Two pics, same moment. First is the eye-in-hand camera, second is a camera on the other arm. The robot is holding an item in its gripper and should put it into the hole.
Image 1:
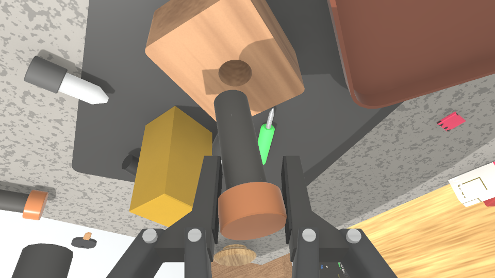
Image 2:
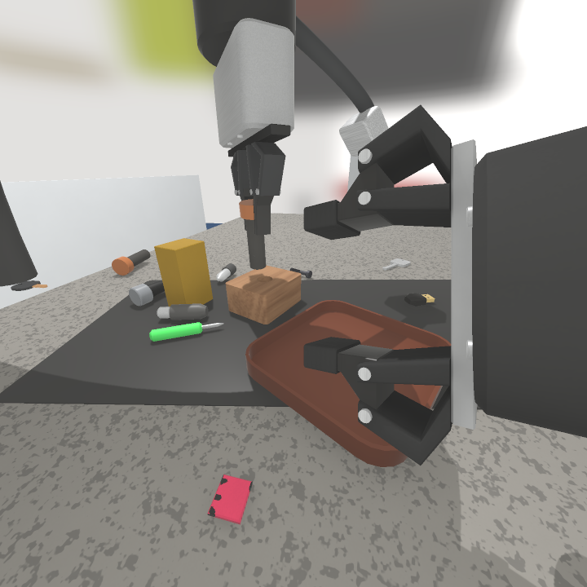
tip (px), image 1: [230, 102]
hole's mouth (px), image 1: [235, 73]
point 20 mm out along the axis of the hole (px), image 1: [236, 100]
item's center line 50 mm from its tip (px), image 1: [247, 190]
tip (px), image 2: [258, 266]
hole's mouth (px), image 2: [264, 279]
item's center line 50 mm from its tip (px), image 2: [254, 219]
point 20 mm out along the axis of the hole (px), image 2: [263, 261]
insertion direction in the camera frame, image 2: [0.01, 0.90, 0.44]
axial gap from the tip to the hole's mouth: 15.1 mm
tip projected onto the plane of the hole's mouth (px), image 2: [258, 279]
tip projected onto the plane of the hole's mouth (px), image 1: [230, 82]

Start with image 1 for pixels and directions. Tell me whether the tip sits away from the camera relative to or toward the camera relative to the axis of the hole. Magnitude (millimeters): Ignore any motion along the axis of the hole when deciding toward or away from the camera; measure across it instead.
away, 5.7 mm

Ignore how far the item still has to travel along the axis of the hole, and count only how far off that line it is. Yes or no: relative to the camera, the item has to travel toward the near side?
Yes

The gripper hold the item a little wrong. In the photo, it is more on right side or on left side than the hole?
Left side

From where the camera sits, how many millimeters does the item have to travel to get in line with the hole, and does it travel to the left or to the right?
2.9 mm, to the right

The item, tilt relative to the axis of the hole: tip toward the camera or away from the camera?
toward

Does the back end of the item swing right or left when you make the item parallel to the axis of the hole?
left

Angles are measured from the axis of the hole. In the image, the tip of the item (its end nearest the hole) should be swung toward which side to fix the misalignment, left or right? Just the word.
right

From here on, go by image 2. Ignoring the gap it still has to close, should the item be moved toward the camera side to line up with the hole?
Yes

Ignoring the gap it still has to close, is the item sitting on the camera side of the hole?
No
